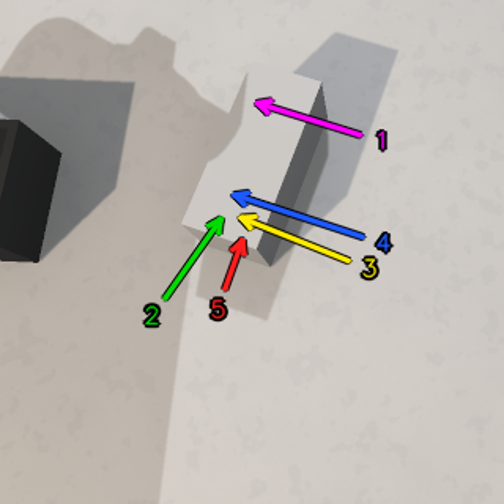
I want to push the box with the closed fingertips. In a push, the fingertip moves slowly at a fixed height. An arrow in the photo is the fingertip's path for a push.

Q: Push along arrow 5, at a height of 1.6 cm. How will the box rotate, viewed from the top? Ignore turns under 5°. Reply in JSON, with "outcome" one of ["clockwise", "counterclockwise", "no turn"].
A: {"outcome": "no turn"}
